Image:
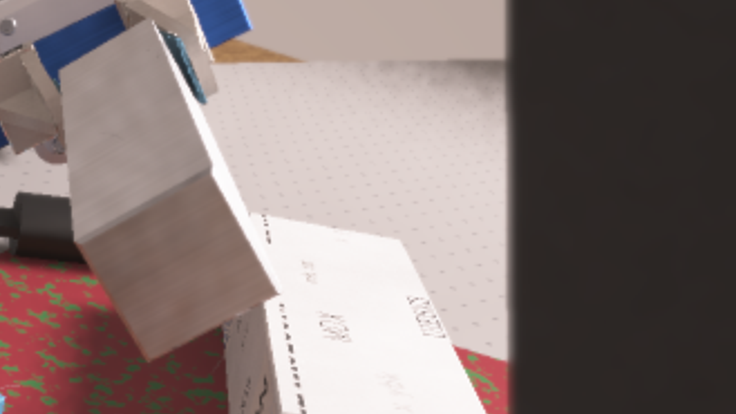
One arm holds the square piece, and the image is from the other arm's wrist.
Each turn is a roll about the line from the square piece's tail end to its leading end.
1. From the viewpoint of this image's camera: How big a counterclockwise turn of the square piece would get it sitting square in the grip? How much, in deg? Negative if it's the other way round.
-6.1
